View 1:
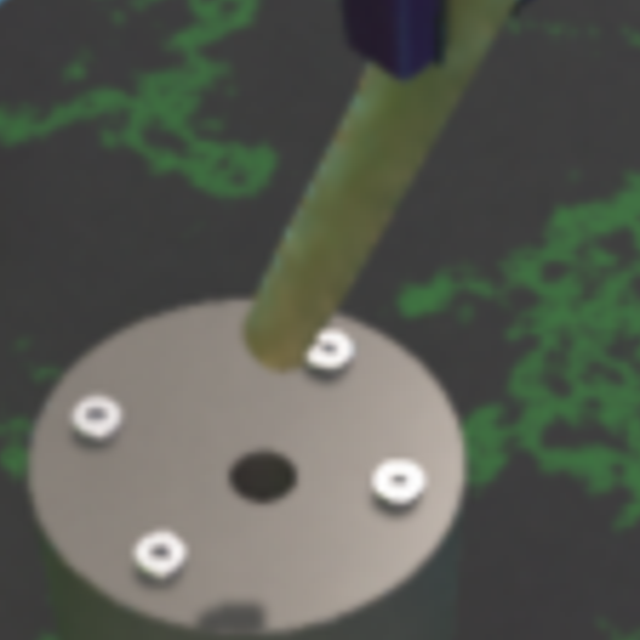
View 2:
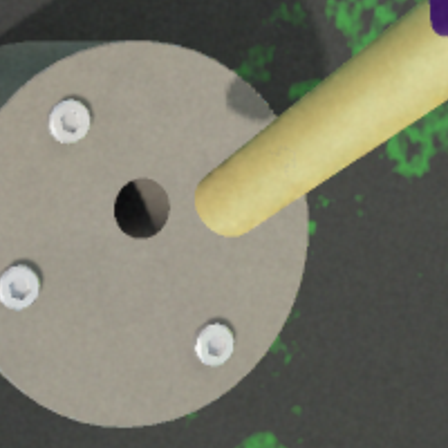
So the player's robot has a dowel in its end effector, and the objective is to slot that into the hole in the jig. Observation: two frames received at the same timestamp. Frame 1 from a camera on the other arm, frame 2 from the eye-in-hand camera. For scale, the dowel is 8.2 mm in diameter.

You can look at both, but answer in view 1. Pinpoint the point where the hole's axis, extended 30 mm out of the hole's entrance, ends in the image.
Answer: (253, 274)

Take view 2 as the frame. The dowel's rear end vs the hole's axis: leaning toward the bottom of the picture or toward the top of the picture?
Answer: up

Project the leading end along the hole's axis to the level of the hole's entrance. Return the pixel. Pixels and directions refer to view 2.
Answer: (140, 181)

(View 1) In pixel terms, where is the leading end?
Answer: (277, 336)

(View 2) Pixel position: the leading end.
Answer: (226, 203)

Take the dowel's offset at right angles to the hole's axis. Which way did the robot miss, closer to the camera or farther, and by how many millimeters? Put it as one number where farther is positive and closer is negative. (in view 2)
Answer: -1.3 mm

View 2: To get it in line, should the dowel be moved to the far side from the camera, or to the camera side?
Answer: To the far side from the camera, 1.3 mm.

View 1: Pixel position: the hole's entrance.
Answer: (263, 476)

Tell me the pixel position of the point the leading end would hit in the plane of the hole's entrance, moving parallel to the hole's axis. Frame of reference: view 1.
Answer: (283, 494)

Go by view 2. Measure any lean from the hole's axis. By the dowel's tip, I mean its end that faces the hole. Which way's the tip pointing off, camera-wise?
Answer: Away from the camera.

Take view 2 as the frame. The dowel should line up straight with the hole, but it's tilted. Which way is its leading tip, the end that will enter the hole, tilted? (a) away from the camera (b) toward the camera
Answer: a

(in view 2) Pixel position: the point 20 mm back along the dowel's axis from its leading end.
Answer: (306, 144)

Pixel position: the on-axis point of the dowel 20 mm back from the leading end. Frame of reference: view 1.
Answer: (329, 240)

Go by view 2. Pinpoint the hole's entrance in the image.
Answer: (142, 208)
